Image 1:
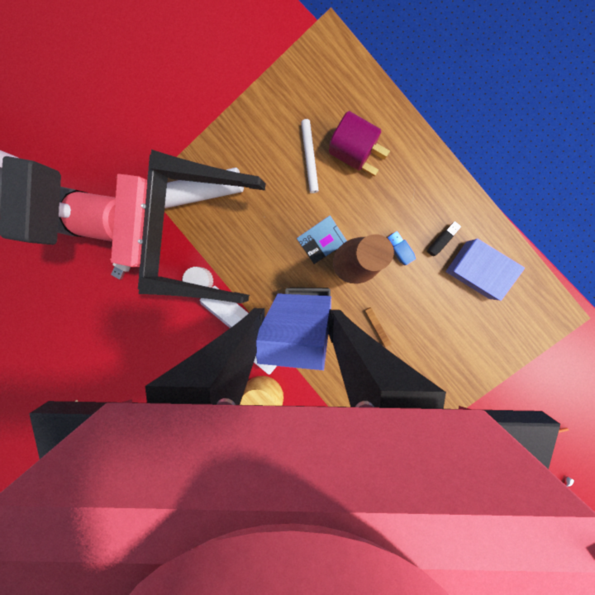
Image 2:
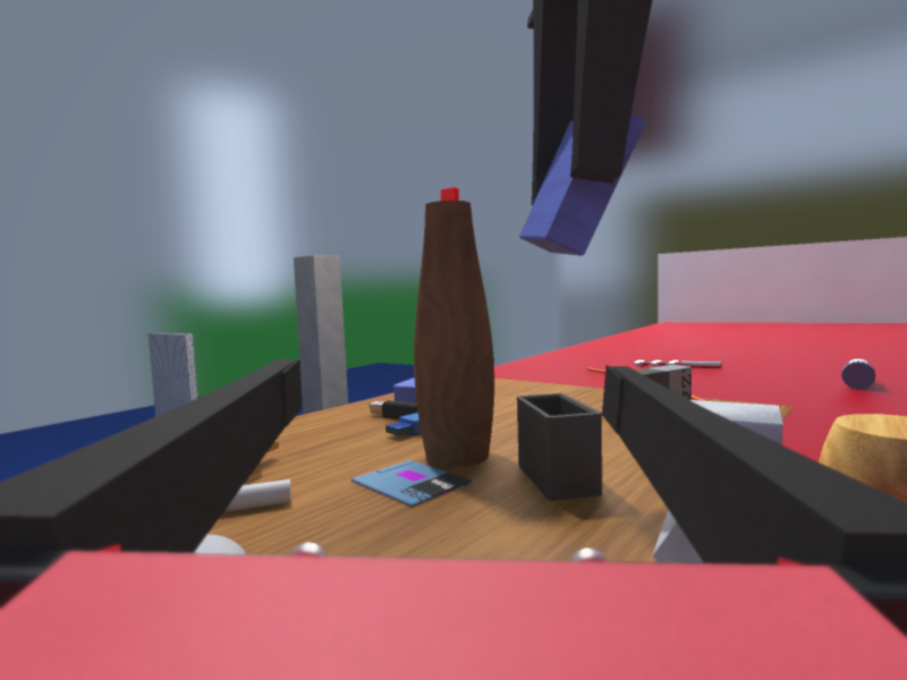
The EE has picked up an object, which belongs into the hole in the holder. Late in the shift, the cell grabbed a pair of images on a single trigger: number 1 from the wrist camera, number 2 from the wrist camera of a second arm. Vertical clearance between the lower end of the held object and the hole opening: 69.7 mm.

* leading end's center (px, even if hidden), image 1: (304, 304)
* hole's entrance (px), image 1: (307, 300)
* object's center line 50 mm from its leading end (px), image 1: (291, 348)
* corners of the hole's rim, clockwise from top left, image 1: (288, 290), (327, 291), (327, 309), (288, 308)
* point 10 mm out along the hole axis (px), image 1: (307, 300)
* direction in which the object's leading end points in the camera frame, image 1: [0.18, -0.48, 0.86]
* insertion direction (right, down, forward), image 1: [0.07, -0.07, 0.99]
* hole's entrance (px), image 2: (555, 403)
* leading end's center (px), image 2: (548, 246)
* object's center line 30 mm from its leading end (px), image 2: (578, 181)
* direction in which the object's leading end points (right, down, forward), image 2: [-0.40, 0.91, 0.12]
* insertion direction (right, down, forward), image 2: [0.04, 0.99, 0.09]
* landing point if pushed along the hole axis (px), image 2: (551, 404)
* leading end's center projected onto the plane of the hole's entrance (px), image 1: (307, 298)
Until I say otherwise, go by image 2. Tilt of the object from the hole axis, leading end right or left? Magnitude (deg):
left, 26°
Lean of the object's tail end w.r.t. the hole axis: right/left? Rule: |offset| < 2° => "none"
right
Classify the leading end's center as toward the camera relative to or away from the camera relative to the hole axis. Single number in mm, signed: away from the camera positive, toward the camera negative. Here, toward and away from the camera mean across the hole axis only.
-0.7
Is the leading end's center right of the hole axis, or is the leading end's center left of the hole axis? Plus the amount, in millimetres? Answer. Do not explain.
left, 1.8 mm
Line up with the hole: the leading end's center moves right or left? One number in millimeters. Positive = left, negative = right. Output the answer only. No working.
-1.8
